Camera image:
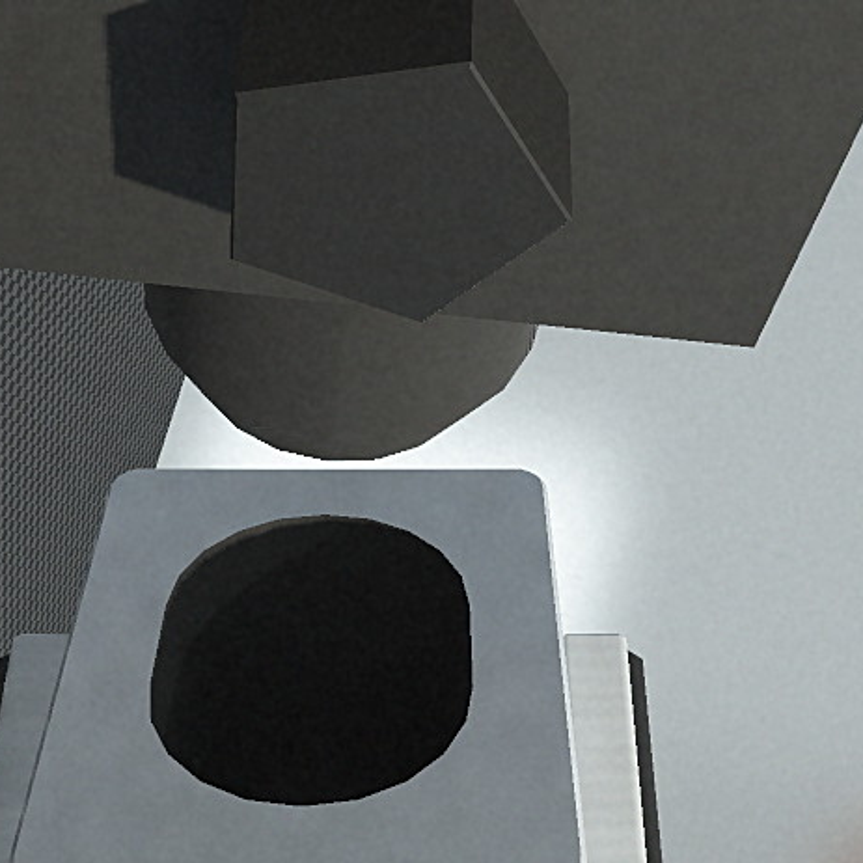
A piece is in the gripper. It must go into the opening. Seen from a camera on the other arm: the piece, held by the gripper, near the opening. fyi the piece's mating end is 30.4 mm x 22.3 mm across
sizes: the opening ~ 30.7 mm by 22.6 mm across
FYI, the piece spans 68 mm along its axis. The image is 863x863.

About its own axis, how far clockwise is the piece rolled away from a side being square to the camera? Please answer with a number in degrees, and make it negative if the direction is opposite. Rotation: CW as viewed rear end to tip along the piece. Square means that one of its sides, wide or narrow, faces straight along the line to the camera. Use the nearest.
-2
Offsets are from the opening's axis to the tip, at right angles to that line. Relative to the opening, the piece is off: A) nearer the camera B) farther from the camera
B
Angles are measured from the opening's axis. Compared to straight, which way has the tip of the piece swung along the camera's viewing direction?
Away from the camera
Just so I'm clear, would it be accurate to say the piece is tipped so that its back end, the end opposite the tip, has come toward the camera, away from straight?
Yes
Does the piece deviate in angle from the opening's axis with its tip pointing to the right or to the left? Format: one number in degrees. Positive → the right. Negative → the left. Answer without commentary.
-6
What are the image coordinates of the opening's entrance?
(314, 644)
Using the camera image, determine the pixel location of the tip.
(339, 300)
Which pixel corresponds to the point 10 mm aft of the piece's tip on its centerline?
(353, 180)
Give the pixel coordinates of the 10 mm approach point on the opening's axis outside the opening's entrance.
(308, 535)
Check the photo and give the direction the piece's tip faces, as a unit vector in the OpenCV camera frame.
[-0.12, 0.52, 0.84]
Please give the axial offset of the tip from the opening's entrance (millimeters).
27.5
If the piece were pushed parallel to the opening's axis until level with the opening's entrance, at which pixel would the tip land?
(352, 635)
